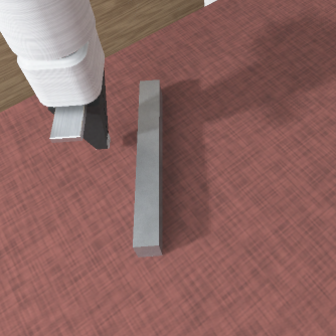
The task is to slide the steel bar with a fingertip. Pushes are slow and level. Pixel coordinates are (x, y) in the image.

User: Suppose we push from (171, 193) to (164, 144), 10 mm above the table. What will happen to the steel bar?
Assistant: It slides along with almost no turn.
